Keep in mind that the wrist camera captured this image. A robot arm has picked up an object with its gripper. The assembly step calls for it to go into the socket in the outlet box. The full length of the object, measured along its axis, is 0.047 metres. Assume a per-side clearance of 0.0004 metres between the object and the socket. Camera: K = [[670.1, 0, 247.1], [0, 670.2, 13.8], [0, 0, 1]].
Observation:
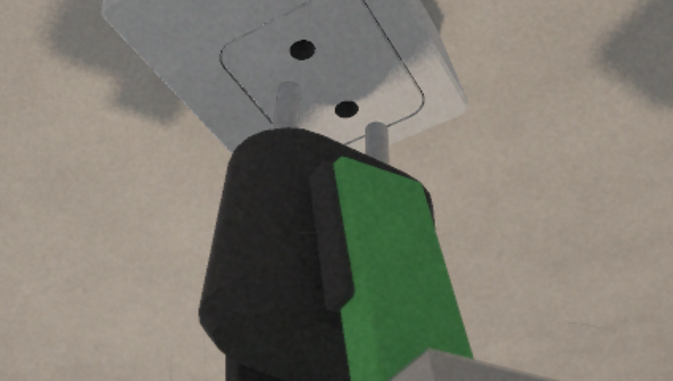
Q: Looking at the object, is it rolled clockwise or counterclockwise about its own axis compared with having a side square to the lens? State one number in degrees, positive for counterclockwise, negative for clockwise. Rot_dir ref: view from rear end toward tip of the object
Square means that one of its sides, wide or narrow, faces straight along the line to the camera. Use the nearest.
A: -29

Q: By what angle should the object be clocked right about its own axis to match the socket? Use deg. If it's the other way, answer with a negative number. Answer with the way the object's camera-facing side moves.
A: 32

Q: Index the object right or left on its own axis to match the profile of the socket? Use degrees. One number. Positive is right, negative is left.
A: 32

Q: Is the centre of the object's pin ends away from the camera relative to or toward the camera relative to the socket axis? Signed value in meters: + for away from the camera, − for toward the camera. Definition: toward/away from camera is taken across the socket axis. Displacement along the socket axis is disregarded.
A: -0.001

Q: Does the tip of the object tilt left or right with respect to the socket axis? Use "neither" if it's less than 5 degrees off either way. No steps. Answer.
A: Right

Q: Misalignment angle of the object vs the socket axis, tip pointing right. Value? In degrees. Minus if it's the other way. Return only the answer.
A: 10
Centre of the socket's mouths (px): x=325, y=80
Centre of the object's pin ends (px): x=333, y=107
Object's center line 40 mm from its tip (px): x=324, y=308
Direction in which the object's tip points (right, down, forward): [0.13, -0.60, 0.78]
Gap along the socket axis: 0.009 m
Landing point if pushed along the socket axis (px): x=327, y=75
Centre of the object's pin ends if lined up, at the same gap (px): x=331, y=113
